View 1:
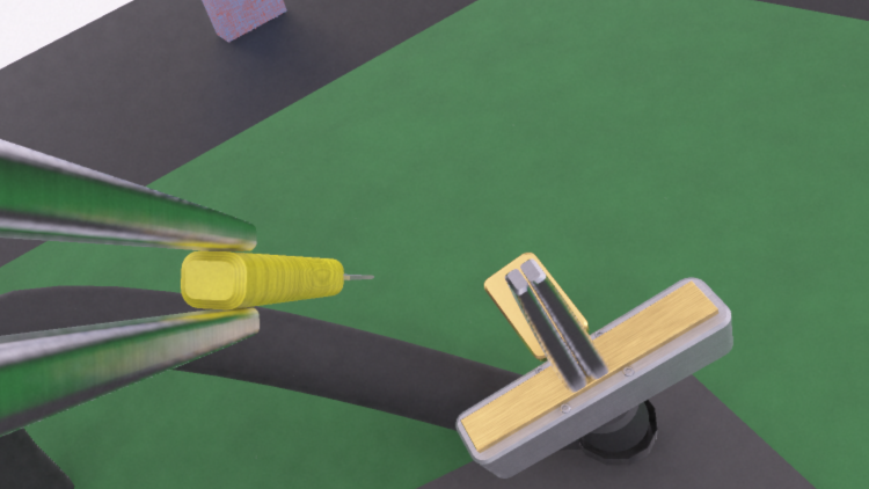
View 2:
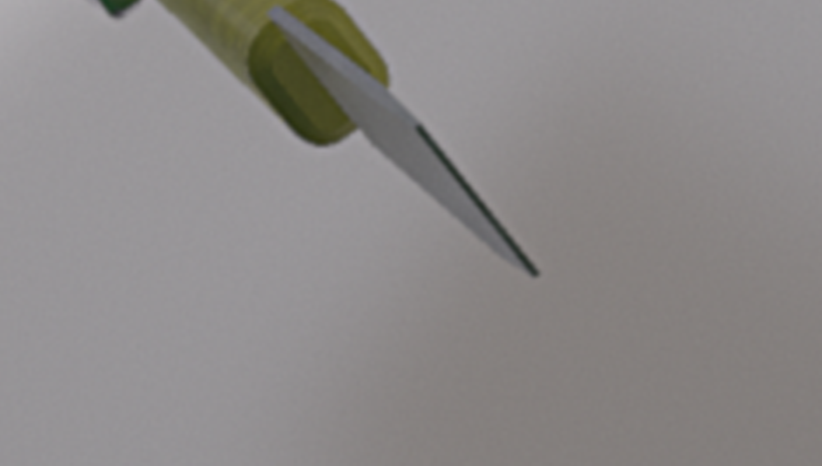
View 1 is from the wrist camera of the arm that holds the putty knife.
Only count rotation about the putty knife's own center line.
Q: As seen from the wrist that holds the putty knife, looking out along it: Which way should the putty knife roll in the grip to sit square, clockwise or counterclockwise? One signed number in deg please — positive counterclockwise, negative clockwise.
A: 4

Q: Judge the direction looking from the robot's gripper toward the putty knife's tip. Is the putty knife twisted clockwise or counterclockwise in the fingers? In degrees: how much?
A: 4° clockwise
